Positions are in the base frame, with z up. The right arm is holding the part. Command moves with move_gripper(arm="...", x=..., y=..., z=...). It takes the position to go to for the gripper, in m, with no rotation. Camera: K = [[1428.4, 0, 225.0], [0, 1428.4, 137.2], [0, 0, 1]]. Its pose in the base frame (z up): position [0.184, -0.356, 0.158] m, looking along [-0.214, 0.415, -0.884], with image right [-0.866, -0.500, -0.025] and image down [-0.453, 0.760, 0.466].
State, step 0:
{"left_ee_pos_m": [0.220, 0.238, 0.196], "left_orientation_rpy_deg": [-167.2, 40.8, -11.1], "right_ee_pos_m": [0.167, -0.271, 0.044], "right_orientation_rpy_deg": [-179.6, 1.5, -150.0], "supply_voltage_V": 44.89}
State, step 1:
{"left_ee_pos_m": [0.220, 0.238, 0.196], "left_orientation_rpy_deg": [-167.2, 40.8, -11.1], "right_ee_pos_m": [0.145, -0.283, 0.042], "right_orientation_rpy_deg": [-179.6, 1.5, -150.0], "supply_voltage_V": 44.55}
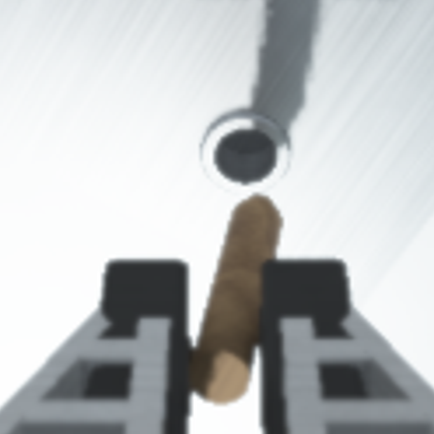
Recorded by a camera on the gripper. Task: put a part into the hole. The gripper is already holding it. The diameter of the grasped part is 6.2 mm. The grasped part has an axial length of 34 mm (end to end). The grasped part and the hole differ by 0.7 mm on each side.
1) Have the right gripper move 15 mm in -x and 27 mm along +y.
move_gripper(arm="right", x=0.130, y=-0.256, z=0.042)
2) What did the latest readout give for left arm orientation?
[-167.2, 40.8, -11.1]
